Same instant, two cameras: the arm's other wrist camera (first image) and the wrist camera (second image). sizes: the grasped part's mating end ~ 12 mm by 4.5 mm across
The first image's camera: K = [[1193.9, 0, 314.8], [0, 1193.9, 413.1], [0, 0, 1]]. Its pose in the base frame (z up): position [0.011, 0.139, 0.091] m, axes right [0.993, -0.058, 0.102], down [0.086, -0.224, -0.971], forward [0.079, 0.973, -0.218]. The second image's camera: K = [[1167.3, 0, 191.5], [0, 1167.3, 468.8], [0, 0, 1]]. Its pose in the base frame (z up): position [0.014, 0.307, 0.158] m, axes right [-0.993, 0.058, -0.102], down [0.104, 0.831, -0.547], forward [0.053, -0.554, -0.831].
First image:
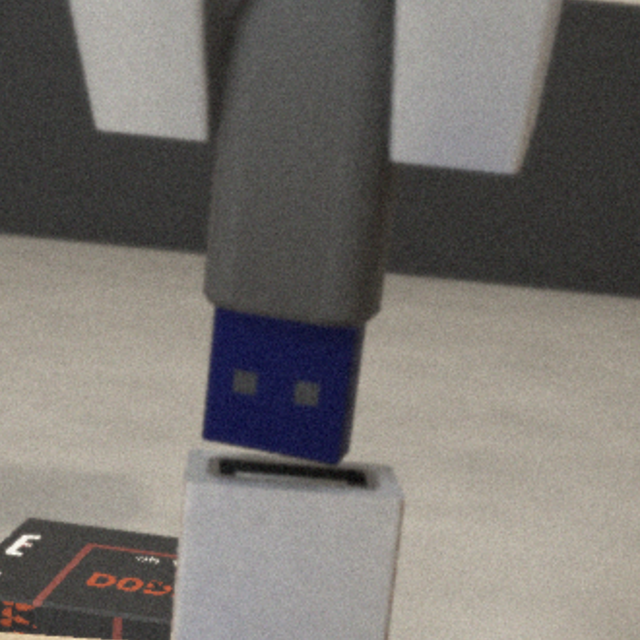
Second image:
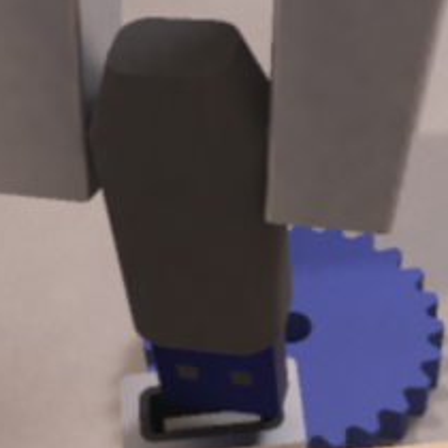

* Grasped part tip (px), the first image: (275, 447)
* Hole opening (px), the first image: (293, 473)
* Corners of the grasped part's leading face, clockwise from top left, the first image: (200, 440), (217, 427), (349, 453), (337, 467)
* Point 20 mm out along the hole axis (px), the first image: (317, 237)
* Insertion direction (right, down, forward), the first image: [-0.10, 0.97, 0.22]
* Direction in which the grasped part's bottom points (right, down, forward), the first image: [-0.12, 0.96, 0.27]
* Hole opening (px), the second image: (210, 407)
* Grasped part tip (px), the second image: (225, 395)
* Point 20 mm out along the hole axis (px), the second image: (190, 271)
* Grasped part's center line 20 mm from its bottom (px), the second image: (203, 246)
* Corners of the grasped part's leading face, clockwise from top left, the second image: (173, 371), (289, 385), (280, 420), (162, 405)
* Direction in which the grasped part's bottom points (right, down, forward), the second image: [0.12, 0.59, 0.80]
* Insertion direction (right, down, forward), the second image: [0.10, 0.55, 0.83]
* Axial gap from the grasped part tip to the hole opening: 2.1 mm
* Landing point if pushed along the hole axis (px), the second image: (227, 407)
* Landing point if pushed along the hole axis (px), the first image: (273, 470)
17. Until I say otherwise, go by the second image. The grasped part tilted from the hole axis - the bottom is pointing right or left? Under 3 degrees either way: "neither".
neither
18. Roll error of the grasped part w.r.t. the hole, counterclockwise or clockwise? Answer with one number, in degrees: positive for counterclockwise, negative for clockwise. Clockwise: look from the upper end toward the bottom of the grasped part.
-18
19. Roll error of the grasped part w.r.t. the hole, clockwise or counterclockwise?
Clockwise
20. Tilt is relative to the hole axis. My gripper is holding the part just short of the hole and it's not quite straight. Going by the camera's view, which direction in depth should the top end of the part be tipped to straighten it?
Toward the camera
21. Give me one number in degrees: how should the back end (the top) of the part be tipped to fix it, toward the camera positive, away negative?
+3°
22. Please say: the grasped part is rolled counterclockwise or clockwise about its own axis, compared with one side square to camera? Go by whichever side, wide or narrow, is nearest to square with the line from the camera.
Clockwise
